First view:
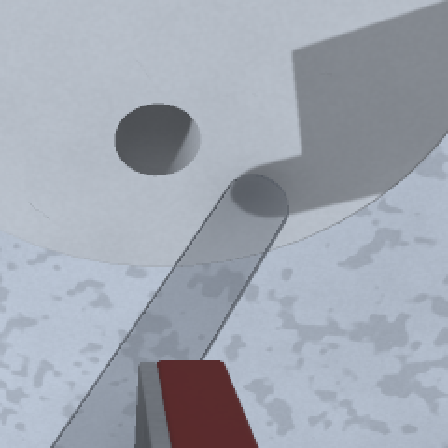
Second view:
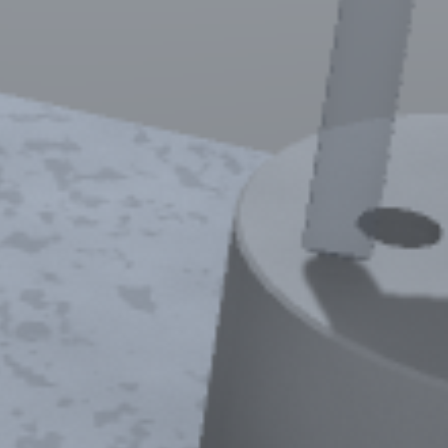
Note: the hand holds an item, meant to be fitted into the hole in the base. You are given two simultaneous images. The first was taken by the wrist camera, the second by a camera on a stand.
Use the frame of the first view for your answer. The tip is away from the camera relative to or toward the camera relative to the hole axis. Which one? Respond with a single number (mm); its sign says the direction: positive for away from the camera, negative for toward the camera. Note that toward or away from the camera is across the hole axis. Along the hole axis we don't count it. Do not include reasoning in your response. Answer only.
10
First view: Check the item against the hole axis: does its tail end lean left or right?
left
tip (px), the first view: (259, 200)
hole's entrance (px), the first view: (157, 140)
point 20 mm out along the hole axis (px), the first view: (160, 229)
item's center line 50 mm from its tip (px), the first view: (105, 440)
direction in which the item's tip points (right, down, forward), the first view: [0.47, -0.50, 0.73]
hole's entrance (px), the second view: (399, 227)
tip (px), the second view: (336, 254)
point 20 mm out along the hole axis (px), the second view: (425, 89)
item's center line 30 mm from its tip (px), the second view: (374, 19)
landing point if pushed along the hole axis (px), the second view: (334, 267)
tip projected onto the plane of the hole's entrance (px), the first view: (258, 192)
